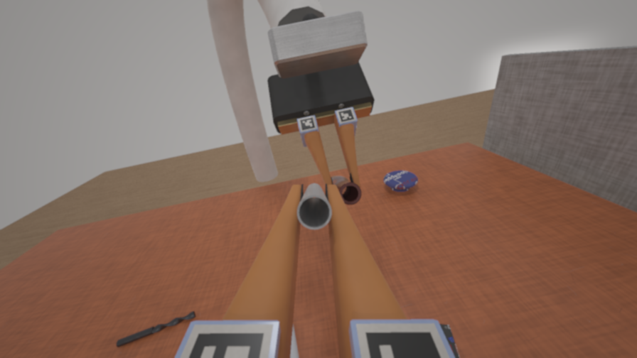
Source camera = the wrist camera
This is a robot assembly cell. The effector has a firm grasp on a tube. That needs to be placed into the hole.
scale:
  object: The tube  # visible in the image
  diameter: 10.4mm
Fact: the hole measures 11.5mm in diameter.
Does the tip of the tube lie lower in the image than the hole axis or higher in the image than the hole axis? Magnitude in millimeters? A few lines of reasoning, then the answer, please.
Tip at (314, 190), hole at (350, 193)
Gap along the axis ≈ 5.1 mm
Pushed straight in, it lands at (314, 190)
Its miss has a component of 3.3 px up in the image
Scale that way ≈ 1.41 px/mm
Offset = 3.3 / 1.41 = 2.3 mm
So: 2.3 mm higher
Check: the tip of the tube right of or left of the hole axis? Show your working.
Tip at (314, 190), hole at (350, 193)
Gap along the axis ≈ 5.1 mm
Pushed straight in, it lands at (314, 190)
Its miss has a component of 36.1 px left
Scale that way ≈ 1.42 px/mm
Offset = 36.1 / 1.42 = 25.4 mm
So: Left
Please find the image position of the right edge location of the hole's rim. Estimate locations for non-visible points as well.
(358, 193)
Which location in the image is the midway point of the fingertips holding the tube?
(314, 193)
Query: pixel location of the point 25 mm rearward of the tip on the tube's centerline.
(314, 194)
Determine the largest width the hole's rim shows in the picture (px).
16
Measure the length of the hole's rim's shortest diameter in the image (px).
16
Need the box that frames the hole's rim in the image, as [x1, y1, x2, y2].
[342, 185, 358, 201]
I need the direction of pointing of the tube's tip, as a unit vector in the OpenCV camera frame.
[0.00, -0.03, 1.00]
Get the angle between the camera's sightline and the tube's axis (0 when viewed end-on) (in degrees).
5
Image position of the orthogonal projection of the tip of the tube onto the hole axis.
(351, 194)
